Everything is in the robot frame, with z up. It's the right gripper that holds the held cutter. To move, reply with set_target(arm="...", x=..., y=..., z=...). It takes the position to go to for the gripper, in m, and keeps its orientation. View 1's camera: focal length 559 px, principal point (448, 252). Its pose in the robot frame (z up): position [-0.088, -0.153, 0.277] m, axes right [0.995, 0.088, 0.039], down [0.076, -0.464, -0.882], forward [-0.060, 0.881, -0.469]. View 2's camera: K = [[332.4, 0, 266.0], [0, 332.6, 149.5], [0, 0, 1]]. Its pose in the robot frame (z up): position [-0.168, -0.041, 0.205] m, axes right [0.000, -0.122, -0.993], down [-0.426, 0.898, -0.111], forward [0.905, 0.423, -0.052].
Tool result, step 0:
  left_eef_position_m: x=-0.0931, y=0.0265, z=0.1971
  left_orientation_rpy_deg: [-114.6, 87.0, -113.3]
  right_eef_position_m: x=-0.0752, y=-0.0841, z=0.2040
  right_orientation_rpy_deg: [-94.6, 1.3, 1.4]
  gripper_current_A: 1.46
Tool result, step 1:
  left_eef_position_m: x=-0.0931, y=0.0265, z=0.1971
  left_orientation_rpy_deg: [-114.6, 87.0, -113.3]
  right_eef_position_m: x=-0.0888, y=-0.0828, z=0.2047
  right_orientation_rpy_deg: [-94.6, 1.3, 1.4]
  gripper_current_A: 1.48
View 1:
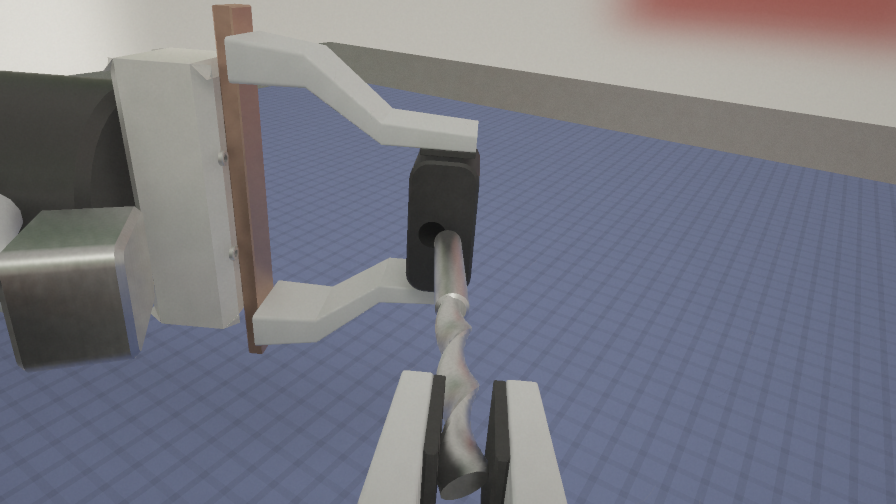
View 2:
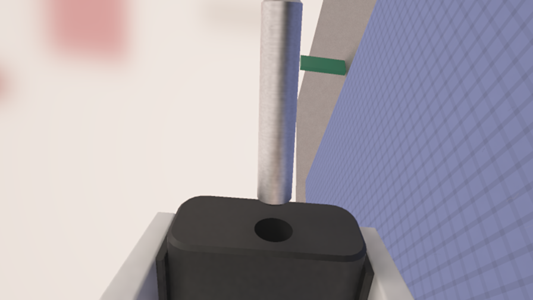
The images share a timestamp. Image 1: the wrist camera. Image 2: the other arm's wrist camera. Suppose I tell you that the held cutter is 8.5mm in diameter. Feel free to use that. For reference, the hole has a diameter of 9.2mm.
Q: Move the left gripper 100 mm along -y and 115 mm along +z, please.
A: set_target(arm="left", x=-0.0931, y=-0.0735, z=0.3121)

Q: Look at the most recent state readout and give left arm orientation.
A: [-114.6, 87.0, -113.3]

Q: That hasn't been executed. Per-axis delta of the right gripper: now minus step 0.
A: x=-0.0136, y=0.0013, z=0.0007
